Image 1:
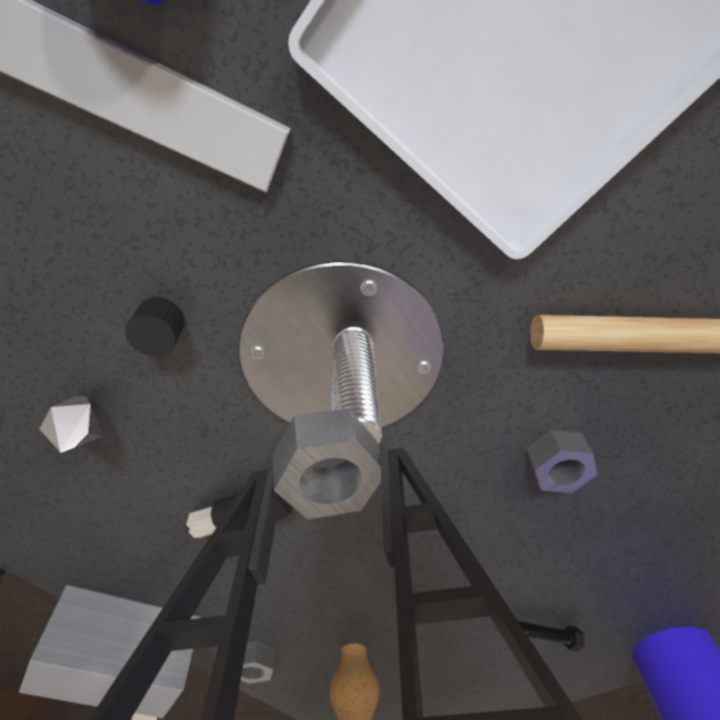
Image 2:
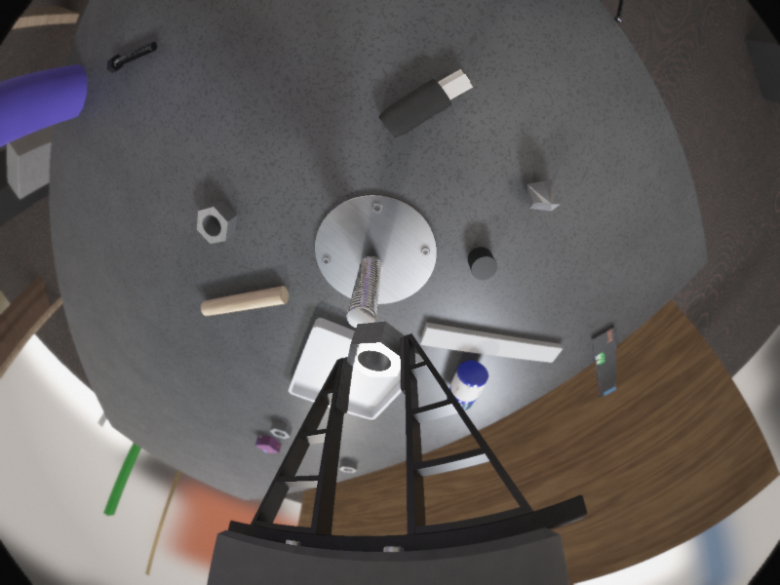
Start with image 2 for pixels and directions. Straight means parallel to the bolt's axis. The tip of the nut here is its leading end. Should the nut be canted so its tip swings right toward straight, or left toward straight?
Left
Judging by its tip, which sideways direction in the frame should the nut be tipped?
Left
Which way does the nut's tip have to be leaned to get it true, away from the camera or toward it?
Away
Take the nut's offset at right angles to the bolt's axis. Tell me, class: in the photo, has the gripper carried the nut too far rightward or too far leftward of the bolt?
It has carried it too far rightward.
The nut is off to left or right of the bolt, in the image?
Right
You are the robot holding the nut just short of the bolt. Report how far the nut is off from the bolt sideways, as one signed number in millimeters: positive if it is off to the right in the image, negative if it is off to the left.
+11.0 mm
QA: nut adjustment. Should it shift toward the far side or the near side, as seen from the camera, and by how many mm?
Near side, 3.0 mm
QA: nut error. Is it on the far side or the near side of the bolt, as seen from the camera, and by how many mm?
Far side, 3.0 mm
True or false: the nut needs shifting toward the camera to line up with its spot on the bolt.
True
